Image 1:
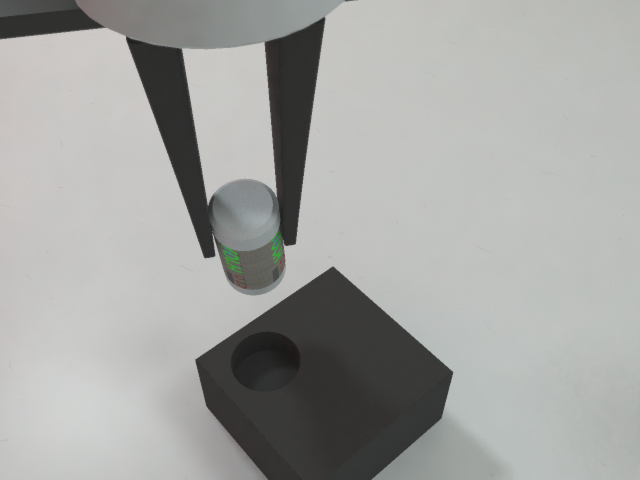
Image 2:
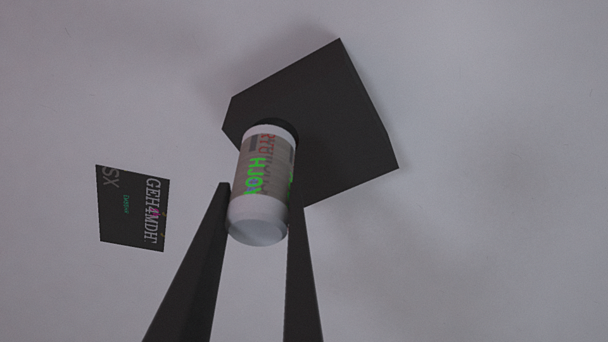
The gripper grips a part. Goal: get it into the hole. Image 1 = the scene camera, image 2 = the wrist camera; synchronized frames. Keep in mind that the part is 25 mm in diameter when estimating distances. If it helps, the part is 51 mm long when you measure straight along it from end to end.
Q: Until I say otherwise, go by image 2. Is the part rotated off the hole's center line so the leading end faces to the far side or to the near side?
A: near side
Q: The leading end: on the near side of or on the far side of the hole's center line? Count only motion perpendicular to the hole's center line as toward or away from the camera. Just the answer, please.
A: near side
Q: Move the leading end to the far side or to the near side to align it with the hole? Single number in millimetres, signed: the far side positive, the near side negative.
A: 21.7
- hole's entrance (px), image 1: (265, 360)
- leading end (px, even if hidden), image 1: (255, 269)
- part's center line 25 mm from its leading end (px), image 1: (249, 240)
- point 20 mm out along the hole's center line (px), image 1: (262, 334)
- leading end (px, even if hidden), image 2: (269, 140)
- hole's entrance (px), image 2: (273, 139)
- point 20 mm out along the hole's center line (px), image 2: (271, 159)
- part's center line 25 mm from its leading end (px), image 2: (263, 182)
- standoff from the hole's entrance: 35.1 mm
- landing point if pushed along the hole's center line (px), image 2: (273, 106)
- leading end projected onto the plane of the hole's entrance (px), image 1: (261, 319)
